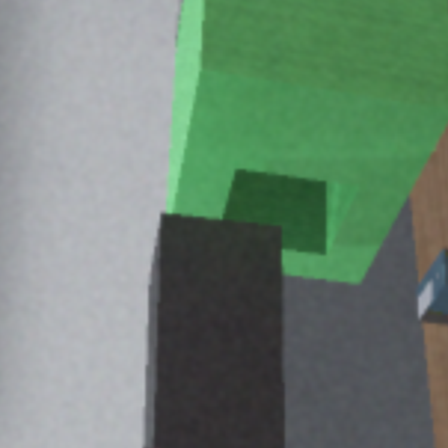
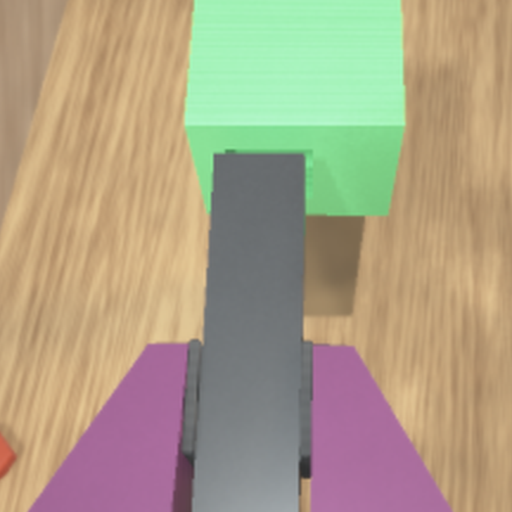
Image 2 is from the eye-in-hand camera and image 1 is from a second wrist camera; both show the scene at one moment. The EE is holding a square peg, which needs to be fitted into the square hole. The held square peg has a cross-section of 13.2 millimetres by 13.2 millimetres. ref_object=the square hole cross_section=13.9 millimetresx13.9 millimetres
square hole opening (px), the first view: [284, 214]
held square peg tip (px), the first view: [212, 253]
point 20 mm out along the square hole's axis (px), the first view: [281, 369]
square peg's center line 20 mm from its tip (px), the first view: [210, 414]
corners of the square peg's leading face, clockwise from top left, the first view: [160, 212], [282, 225], [258, 288], [149, 277]
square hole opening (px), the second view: [270, 174]
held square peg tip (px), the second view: [262, 177]
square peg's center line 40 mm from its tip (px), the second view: [252, 434]
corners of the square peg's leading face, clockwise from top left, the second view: [213, 152], [305, 152], [305, 200], [224, 199]
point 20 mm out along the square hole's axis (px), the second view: [266, 284]
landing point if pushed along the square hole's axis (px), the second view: [263, 144]
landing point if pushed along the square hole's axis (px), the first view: [214, 208]

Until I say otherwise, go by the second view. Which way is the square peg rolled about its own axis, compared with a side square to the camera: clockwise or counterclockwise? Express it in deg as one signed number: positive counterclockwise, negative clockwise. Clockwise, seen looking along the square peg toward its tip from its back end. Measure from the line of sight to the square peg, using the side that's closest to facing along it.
5

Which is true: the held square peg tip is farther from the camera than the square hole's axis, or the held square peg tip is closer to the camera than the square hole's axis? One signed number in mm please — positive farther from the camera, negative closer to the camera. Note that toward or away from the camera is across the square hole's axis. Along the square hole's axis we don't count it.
-8.0

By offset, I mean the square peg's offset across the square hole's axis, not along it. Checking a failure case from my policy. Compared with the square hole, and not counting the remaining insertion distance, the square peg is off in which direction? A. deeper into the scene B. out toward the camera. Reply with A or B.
B

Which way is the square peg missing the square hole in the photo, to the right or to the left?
It's missing it to the left.

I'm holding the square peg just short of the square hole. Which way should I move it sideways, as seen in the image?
Right.

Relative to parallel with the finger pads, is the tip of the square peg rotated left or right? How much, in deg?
0 degrees

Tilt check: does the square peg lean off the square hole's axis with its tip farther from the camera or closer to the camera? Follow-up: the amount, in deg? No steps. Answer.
closer, 2 degrees
